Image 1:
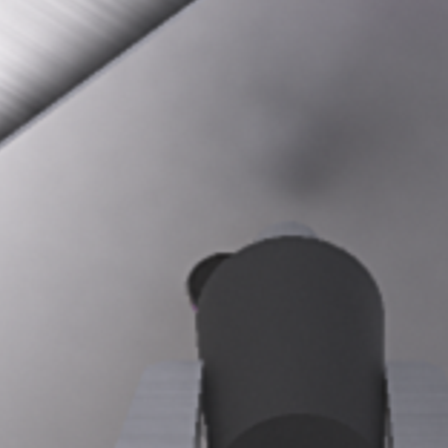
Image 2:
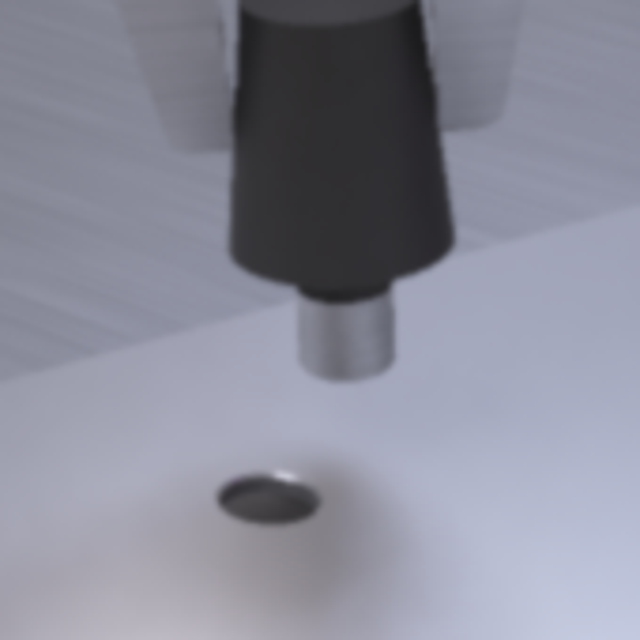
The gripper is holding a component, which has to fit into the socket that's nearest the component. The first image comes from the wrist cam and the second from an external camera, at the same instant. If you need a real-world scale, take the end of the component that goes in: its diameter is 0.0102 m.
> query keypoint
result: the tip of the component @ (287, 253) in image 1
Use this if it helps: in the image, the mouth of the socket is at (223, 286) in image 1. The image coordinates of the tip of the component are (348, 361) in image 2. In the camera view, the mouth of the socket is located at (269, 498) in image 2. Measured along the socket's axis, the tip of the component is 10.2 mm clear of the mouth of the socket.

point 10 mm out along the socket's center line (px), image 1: (228, 332)
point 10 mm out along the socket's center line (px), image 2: (272, 411)
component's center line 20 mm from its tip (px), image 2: (338, 183)
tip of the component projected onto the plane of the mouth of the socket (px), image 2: (343, 447)
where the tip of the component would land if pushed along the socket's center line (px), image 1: (278, 210)
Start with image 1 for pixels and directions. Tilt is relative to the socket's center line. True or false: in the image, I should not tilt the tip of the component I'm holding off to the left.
False
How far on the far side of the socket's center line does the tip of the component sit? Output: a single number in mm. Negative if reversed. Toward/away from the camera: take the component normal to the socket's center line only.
-10.4
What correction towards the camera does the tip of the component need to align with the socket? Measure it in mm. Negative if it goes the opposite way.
-10.4
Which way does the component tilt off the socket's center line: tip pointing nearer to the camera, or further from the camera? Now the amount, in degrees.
1 deg further
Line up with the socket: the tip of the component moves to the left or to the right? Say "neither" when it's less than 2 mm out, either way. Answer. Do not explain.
left
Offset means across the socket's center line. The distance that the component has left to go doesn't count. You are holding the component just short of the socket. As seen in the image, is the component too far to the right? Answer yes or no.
Yes
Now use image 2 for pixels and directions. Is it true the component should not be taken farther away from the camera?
Yes
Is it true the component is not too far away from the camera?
No
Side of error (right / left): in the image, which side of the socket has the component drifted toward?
Right
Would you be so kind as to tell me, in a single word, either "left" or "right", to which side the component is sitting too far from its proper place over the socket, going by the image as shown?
right
